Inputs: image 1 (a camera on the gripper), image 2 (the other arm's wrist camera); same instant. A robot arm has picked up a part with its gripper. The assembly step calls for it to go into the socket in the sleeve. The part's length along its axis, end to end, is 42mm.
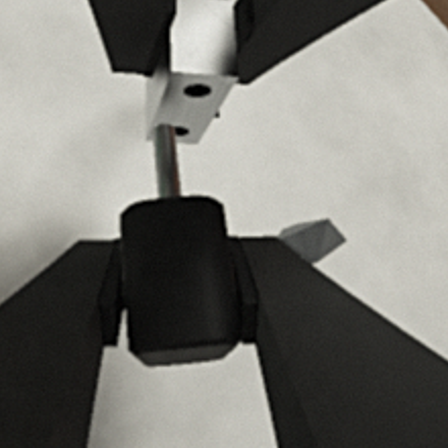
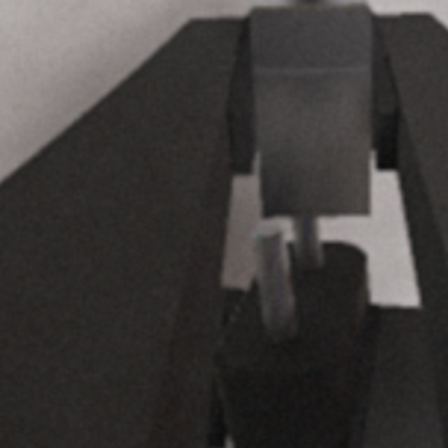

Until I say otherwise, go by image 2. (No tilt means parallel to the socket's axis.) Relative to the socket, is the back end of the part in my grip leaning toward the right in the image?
Yes
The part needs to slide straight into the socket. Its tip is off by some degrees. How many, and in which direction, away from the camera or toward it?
6 degrees, away from the camera.
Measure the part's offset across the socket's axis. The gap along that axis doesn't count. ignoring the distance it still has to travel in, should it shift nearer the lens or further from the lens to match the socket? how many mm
nearer the lens, 2.0 mm
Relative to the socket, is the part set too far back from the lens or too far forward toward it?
Too far back from the lens, 2.0 mm.
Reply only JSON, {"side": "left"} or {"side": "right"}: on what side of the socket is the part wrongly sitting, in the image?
{"side": "left"}
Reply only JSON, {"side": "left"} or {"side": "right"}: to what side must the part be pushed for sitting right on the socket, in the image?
{"side": "right"}
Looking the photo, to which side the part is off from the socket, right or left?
Left
